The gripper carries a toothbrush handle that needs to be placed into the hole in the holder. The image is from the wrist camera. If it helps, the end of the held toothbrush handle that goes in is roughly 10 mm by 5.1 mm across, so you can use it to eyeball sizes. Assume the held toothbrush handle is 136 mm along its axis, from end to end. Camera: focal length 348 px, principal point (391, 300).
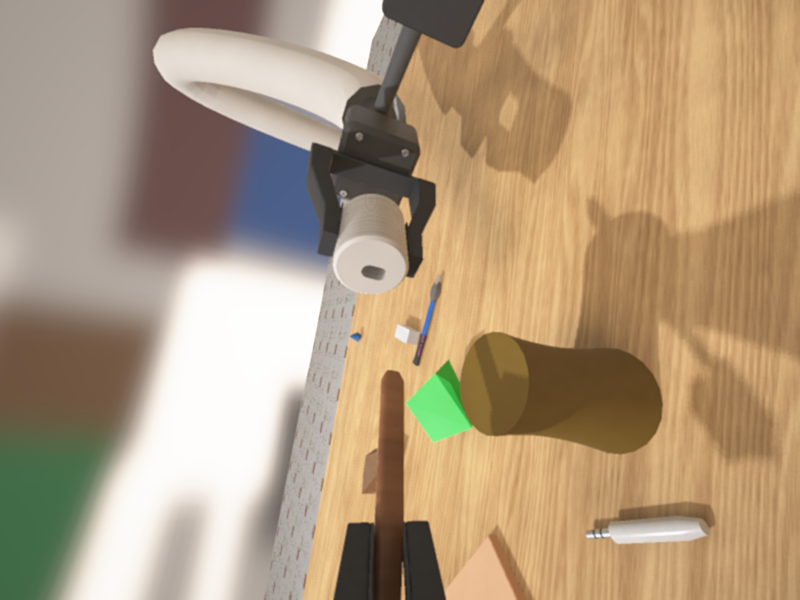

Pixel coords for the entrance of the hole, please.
(374, 272)
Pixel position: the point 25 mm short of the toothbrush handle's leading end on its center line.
(391, 432)
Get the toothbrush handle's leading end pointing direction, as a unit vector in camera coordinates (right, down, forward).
[0.02, -0.78, 0.63]
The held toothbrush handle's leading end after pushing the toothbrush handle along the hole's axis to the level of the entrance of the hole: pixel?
(389, 282)
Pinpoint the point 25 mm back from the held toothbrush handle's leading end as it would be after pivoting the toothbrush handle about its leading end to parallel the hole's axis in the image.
(394, 429)
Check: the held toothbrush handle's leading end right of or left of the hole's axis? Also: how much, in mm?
8.3 mm right
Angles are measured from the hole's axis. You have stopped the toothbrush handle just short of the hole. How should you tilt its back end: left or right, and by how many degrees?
Right, 3°
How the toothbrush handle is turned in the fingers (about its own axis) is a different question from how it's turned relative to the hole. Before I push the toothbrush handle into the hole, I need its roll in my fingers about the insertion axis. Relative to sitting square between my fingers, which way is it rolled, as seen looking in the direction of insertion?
Clockwise
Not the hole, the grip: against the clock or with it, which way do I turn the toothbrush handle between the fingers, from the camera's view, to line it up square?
against
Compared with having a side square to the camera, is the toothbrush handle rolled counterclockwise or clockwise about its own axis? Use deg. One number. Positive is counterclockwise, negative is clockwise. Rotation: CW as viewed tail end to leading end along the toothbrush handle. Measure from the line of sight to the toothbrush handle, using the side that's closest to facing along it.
-20
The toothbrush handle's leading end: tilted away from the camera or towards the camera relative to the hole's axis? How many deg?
7° towards
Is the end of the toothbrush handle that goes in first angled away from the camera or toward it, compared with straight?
toward
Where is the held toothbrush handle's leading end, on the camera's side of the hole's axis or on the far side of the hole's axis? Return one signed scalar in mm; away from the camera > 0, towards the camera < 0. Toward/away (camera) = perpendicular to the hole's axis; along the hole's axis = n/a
7.1
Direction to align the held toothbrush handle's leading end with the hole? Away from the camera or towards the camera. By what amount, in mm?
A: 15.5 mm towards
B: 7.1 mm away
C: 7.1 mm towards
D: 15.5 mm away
C
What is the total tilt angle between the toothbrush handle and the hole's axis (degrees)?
7
